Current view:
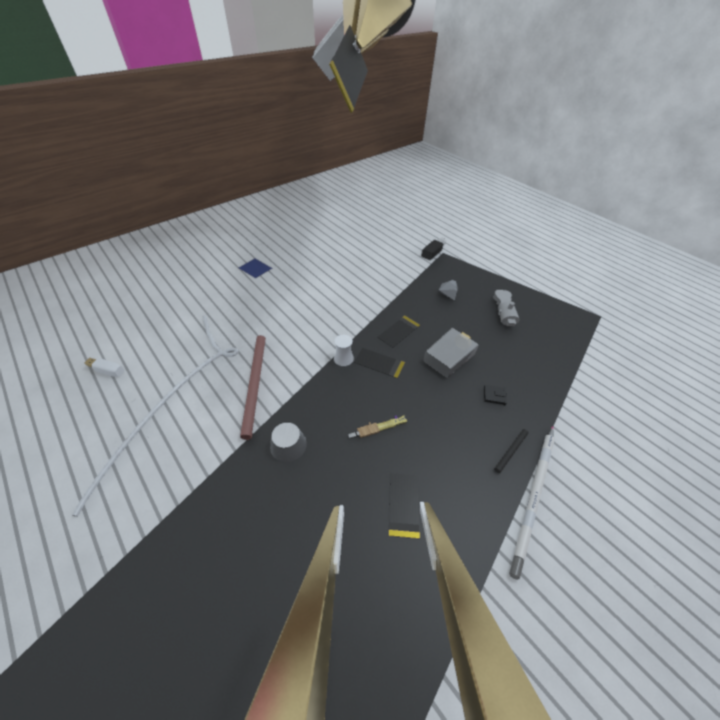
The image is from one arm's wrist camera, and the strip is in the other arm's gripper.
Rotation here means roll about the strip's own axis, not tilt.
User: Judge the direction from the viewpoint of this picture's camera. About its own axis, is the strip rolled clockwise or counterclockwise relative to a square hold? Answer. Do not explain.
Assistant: clockwise
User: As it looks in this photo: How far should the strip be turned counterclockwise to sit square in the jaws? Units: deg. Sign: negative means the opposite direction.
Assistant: 17
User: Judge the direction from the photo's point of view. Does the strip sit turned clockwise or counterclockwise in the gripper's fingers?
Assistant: clockwise
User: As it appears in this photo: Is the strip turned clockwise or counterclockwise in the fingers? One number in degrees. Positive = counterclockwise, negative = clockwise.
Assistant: -17
